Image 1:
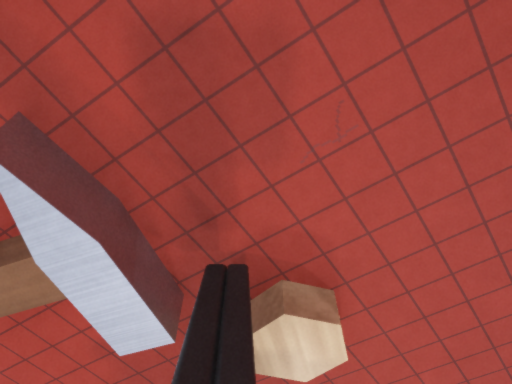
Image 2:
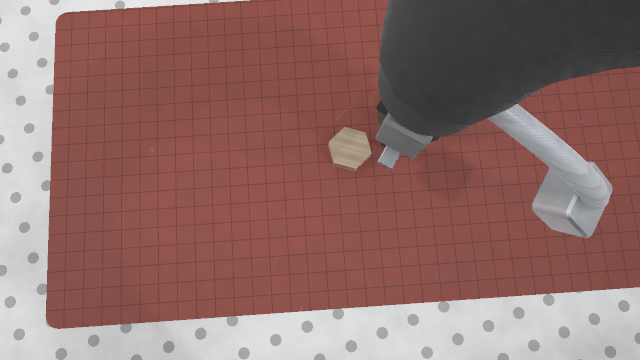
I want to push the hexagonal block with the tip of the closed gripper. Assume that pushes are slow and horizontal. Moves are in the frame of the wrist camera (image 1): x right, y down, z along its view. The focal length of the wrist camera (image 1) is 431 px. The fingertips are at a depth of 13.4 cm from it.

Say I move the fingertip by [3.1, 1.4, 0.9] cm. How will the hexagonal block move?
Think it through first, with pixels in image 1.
The push goes from [228, 279] to [322, 314].
In image 1, it goes mostly right.
The center of mass is at [294, 332]. Projected to the push's height, it's at [295, 339].
The push's line passes above the center of mass.
Pushing right, above the center of mass, turns it clockwise.
Answer: It slides, and turns clockwise by about 45° (seen from above).

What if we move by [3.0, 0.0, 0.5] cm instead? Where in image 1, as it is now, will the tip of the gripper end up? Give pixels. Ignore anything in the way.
[321, 275]

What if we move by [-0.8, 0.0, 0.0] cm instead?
[200, 279]

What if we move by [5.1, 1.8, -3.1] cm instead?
[434, 381]

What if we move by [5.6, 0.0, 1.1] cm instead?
[395, 272]
